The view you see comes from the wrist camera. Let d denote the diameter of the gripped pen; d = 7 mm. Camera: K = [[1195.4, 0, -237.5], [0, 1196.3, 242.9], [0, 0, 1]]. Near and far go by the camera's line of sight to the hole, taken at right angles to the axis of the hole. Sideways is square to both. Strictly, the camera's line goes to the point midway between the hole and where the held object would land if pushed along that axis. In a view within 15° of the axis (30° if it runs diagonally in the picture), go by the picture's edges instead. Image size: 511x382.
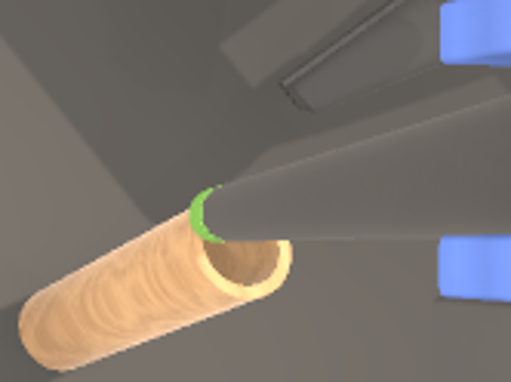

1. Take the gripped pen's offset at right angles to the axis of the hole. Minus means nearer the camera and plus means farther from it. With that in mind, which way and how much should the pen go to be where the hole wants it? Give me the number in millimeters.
+2.2 mm
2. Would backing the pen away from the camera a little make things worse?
No
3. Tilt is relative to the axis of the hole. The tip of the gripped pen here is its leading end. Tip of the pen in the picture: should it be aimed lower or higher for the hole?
lower
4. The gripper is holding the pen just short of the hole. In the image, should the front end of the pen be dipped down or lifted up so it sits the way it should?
down
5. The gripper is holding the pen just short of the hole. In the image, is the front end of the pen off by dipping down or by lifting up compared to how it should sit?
up
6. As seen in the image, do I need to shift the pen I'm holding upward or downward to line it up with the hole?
downward
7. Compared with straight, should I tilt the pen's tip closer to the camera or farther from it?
Closer to the camera.
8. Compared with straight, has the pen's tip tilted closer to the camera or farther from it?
Farther from the camera.
